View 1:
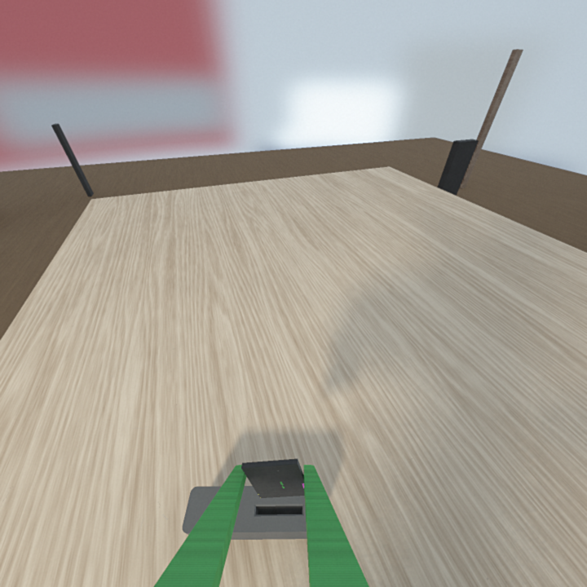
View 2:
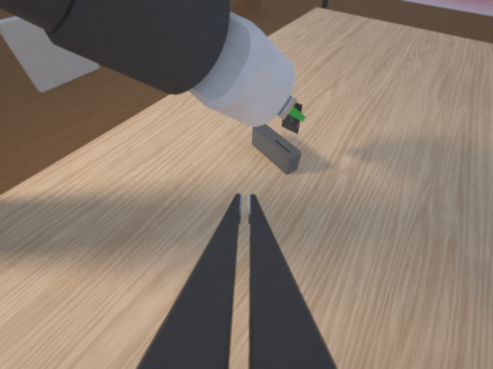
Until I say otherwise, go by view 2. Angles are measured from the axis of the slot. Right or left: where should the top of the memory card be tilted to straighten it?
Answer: right

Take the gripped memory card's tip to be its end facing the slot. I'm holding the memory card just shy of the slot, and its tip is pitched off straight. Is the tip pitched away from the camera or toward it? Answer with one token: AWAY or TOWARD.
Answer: TOWARD

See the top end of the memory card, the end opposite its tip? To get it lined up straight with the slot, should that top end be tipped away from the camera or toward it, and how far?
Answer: Toward the camera, 13 degrees.

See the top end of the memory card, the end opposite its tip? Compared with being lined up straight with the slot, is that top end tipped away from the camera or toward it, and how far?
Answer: Away from the camera, 13 degrees.

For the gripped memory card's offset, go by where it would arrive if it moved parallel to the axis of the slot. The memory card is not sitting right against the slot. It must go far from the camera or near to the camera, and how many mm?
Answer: Far from the camera, by 1 mm.

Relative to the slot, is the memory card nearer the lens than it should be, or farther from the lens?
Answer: Nearer

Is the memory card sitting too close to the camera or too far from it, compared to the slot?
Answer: Too close

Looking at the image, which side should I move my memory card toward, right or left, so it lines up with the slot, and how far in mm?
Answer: Left, 4 mm
